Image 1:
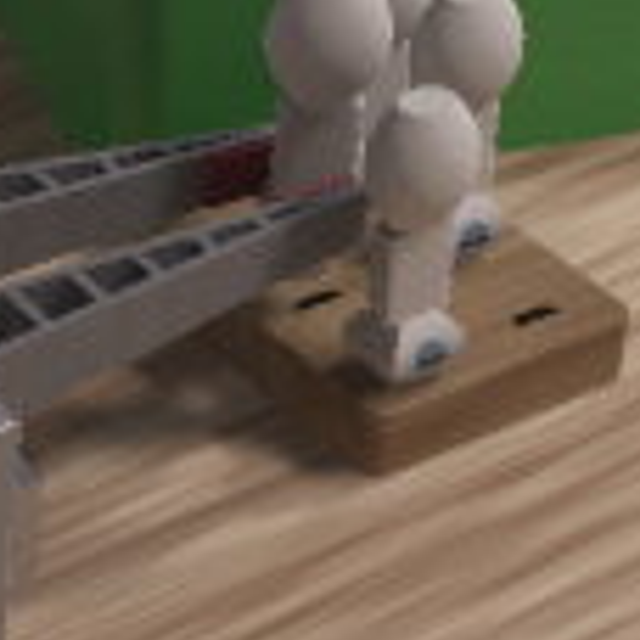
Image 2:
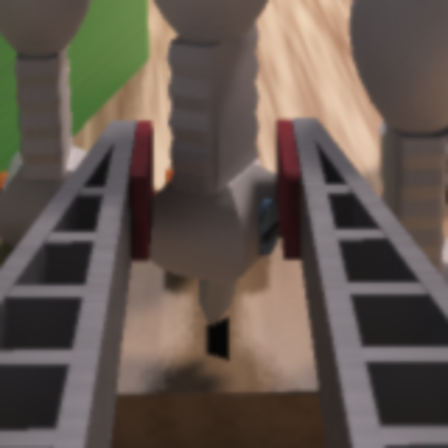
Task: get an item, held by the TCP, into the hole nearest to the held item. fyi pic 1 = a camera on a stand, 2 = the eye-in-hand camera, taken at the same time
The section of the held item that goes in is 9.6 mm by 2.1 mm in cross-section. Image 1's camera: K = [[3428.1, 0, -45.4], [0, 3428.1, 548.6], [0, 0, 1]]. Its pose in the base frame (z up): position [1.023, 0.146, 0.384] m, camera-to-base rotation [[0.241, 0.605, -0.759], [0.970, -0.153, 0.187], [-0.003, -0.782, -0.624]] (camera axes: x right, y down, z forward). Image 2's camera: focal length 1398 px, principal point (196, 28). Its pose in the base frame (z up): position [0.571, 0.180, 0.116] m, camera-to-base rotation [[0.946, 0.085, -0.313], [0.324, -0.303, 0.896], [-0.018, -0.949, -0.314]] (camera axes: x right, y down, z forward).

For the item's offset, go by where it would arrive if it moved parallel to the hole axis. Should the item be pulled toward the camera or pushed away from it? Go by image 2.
pushed
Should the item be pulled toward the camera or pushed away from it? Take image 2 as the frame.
pushed
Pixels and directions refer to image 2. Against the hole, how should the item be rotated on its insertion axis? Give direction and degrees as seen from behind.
Anticlockwise 25°
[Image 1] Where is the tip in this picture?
(300, 280)
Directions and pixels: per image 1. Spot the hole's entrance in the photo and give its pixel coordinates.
(315, 300)
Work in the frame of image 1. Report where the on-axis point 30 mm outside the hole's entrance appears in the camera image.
(325, 165)
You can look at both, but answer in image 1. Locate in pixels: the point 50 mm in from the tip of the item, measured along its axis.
(327, 45)
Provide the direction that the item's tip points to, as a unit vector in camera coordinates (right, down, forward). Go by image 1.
[-0.04, 0.79, 0.61]
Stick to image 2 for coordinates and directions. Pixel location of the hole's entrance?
(217, 338)
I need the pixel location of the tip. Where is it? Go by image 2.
(217, 315)
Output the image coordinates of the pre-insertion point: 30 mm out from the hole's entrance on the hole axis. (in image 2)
(214, 137)
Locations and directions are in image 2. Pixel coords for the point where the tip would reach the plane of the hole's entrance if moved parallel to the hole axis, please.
(217, 354)
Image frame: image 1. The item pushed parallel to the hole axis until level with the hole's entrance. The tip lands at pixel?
(298, 306)
